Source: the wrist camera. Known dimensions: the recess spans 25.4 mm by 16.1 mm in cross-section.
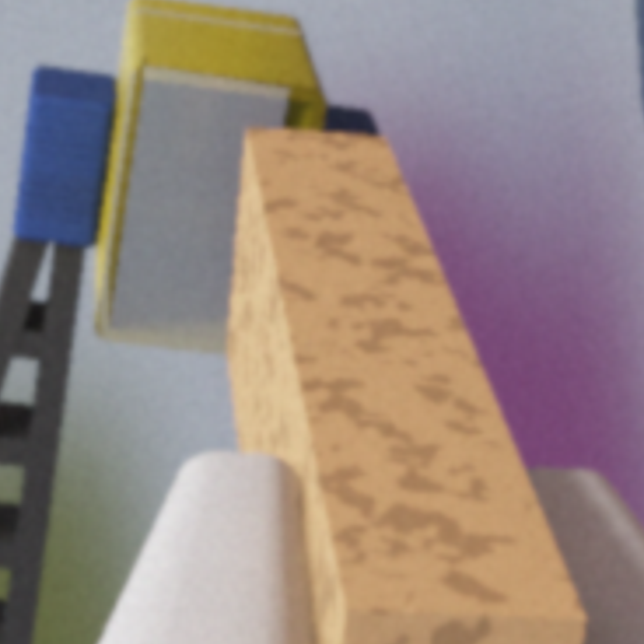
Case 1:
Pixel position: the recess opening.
[209, 217]

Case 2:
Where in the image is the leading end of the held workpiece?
[305, 245]

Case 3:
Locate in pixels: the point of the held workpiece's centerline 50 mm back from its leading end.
[363, 480]

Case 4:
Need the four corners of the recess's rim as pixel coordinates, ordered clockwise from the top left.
[144, 79], [312, 102], [270, 348], [108, 328]

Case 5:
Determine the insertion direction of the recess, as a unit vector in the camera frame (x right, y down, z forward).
[-0.09, -0.35, 0.93]

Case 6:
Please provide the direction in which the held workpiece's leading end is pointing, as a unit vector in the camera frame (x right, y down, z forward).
[-0.09, -0.35, 0.93]

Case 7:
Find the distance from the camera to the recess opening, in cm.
20.4 cm

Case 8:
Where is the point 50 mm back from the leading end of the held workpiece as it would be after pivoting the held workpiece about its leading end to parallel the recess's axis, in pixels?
[363, 480]

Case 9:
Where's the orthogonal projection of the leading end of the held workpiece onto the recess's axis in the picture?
[212, 242]

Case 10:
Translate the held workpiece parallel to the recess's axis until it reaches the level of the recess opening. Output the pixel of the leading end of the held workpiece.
[298, 220]

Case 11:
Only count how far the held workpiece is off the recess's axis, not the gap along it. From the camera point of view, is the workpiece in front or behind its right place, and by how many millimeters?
Behind, 2.0 mm

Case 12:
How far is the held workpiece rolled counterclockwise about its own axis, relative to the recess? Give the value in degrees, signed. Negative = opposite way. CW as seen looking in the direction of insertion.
4

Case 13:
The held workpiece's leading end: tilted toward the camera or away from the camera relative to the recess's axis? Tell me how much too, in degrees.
0 degrees

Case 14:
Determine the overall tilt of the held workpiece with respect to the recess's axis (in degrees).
0 degrees
